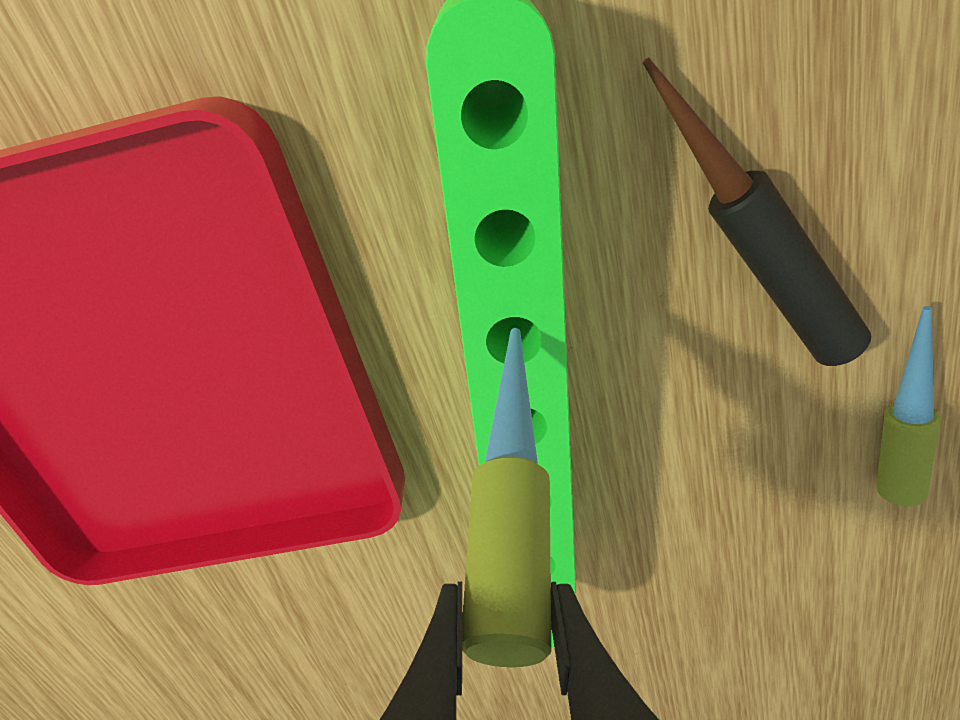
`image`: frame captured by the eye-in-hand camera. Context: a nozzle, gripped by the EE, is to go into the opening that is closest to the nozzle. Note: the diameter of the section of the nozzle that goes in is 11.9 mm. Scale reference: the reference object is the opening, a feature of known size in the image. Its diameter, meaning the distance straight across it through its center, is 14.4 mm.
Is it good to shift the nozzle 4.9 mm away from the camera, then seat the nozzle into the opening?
Not yet. Swing the nozzle's rear end 5° right and 18° toward the camera, pivoting on its tip. Then make that move, and push it straight in.
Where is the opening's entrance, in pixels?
[513, 341]
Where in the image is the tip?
[515, 331]
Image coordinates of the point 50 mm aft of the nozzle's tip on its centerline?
[509, 513]
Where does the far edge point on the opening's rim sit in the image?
[516, 364]
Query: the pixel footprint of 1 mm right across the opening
3.9
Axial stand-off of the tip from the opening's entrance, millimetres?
3.4 mm
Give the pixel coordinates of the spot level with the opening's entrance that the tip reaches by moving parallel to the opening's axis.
[514, 324]
